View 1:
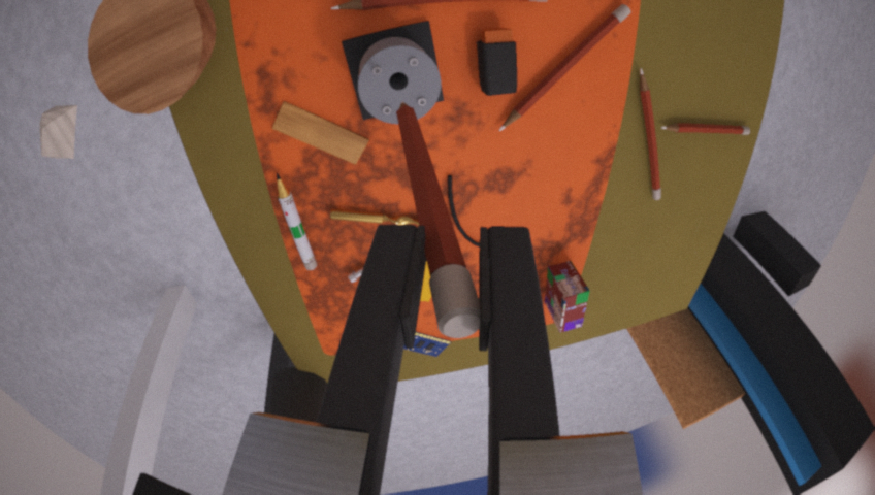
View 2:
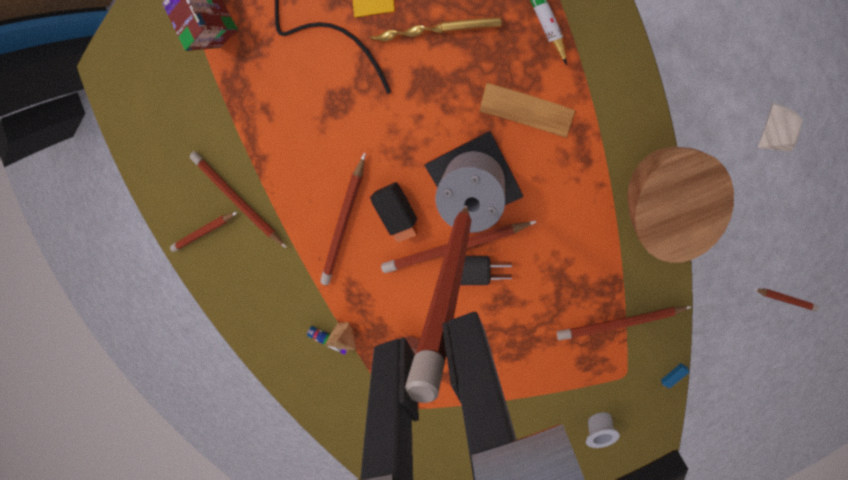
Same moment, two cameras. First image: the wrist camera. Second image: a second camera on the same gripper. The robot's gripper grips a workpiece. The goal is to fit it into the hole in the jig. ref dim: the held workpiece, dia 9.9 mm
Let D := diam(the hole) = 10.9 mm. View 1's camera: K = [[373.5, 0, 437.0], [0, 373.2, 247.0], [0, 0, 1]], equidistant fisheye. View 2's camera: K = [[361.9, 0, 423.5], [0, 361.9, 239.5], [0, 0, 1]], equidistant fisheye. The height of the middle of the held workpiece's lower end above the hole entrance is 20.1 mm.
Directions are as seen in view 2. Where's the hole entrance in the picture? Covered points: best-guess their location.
(472, 204)

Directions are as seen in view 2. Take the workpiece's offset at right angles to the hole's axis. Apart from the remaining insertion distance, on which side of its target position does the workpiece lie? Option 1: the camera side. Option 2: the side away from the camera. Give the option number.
1

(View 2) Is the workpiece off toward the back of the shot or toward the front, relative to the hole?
Toward the front

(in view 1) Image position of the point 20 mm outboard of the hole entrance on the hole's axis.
(401, 89)

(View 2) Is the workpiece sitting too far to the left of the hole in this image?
Yes

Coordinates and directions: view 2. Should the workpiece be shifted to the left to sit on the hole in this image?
No

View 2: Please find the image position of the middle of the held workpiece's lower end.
(466, 206)

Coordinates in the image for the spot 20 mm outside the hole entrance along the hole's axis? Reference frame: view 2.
(469, 216)

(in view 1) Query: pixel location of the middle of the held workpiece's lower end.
(402, 102)

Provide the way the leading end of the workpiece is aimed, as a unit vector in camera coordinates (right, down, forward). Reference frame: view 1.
[-0.16, -0.63, 0.76]

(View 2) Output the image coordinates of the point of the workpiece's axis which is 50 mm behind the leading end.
(458, 242)

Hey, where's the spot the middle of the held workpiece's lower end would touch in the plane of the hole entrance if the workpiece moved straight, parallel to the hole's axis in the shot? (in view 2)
(468, 195)

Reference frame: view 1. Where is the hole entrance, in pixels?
(398, 81)

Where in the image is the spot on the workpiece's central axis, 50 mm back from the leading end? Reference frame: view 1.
(412, 138)

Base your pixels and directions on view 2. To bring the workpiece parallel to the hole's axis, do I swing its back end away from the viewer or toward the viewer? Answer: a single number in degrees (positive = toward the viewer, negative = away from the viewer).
-1

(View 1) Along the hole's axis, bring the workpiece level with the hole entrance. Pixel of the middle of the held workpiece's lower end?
(399, 92)

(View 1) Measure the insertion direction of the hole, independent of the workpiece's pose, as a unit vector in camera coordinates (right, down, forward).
[-0.17, -0.62, 0.77]
